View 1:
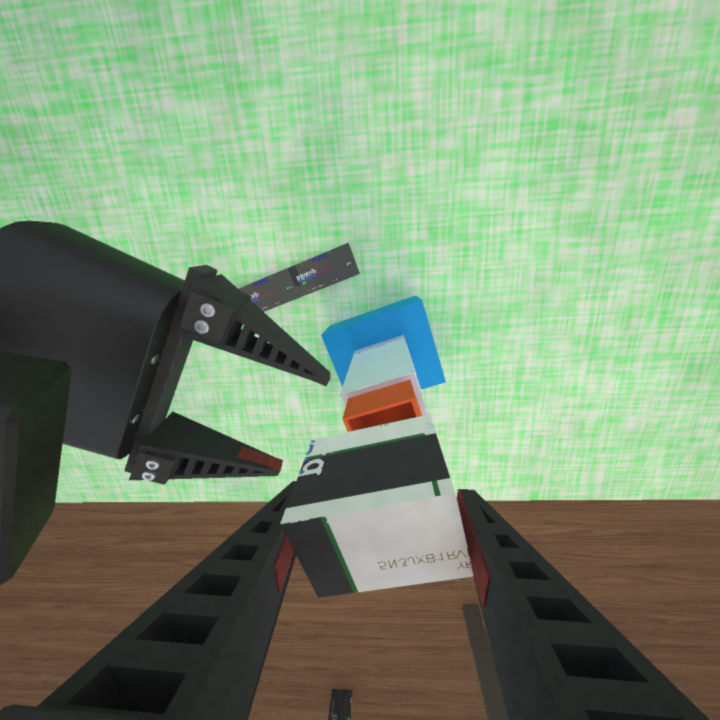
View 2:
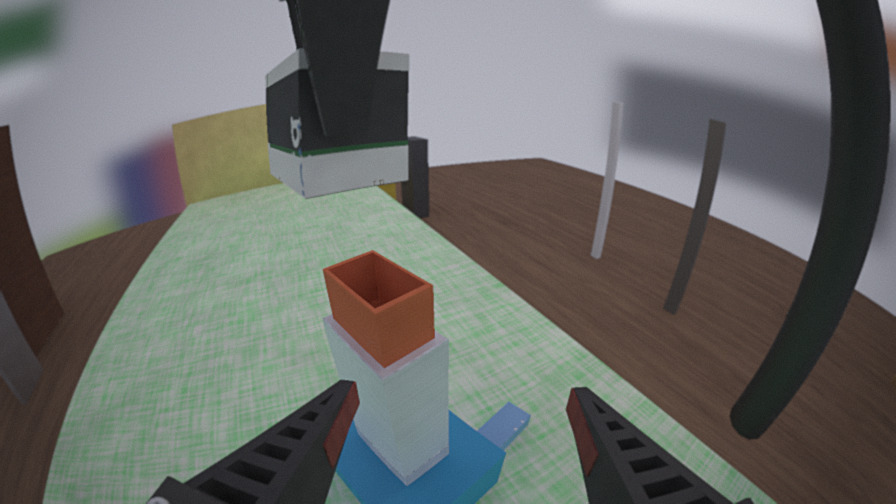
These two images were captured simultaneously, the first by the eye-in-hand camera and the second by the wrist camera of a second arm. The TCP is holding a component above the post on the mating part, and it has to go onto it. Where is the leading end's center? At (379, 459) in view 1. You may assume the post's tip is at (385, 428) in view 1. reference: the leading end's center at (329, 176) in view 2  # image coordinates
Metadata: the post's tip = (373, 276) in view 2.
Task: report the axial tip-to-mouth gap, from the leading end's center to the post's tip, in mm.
38 mm
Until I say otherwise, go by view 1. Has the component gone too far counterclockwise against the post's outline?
No
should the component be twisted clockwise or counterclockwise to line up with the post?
counterclockwise
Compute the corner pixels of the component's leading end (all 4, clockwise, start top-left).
(311, 439), (429, 413), (445, 478), (335, 498)
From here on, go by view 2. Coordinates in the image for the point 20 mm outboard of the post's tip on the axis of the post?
(367, 223)
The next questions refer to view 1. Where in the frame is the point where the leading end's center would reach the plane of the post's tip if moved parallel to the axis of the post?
(380, 409)
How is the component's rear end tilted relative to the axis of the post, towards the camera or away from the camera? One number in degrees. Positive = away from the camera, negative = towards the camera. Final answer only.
+2
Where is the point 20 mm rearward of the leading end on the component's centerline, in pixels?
(379, 506)
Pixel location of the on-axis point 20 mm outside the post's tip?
(385, 453)
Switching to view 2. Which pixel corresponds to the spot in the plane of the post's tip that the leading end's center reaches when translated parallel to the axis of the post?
(345, 286)
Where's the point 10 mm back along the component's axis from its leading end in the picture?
(327, 142)
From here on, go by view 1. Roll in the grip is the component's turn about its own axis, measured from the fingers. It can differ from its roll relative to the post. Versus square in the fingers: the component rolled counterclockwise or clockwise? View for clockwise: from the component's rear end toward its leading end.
counterclockwise
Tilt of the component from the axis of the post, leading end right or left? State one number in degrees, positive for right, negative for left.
-1
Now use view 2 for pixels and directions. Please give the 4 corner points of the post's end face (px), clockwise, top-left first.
(322, 268), (372, 249), (433, 285), (375, 313)
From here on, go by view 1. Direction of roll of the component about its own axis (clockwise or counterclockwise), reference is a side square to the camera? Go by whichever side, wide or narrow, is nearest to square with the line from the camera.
counterclockwise
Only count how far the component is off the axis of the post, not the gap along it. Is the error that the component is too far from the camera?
No
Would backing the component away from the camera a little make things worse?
No
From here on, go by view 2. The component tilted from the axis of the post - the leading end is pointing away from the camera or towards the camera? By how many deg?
towards, 1°
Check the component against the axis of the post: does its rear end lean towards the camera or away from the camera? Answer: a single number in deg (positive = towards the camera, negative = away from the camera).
-1
